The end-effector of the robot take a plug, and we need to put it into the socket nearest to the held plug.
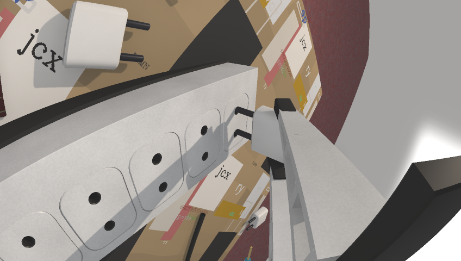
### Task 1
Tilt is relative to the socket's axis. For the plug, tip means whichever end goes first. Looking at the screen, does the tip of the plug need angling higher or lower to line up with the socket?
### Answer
Lower
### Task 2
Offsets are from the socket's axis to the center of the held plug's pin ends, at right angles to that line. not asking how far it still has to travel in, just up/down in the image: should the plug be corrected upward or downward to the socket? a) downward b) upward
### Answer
a
